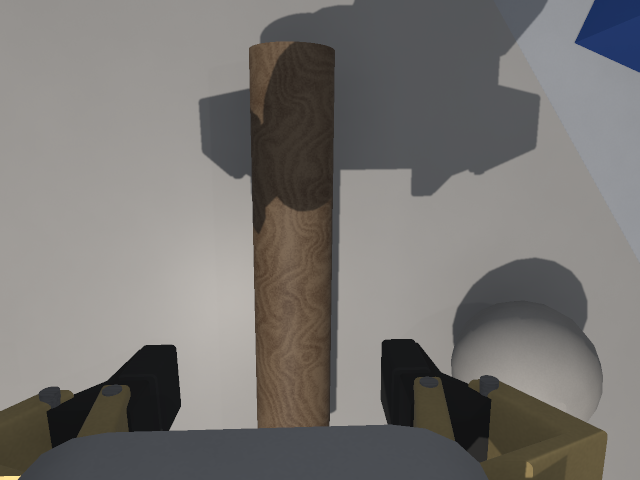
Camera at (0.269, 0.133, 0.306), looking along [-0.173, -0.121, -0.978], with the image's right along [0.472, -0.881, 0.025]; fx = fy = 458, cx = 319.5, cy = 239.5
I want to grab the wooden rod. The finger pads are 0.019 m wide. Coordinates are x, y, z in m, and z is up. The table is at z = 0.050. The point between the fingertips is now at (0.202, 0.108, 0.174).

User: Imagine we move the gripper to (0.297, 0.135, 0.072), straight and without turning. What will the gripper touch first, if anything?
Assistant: The wooden rod
